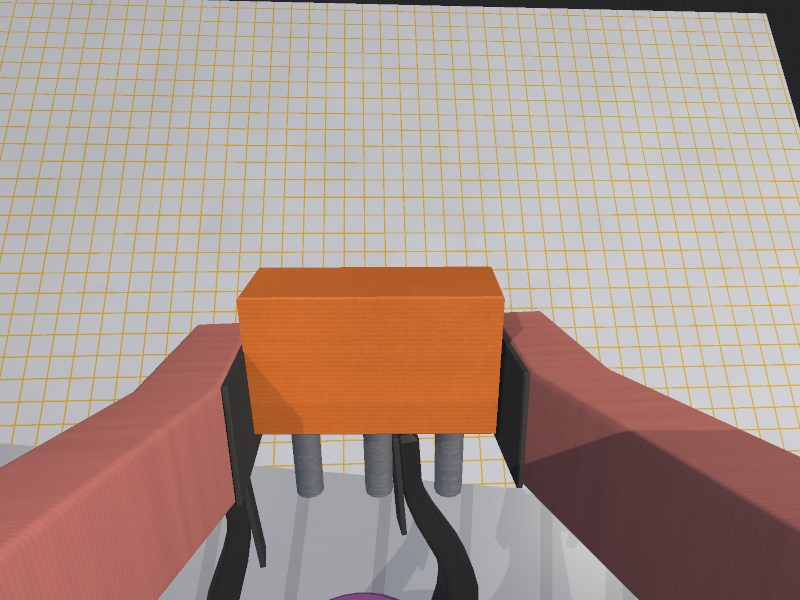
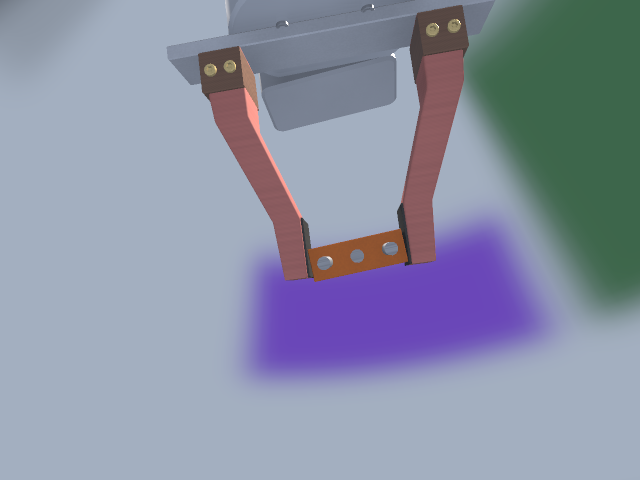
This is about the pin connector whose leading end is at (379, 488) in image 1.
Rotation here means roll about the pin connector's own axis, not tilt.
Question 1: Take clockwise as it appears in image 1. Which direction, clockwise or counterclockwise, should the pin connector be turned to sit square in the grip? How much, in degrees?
5° counterclockwise

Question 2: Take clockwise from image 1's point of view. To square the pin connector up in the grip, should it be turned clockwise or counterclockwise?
Counterclockwise
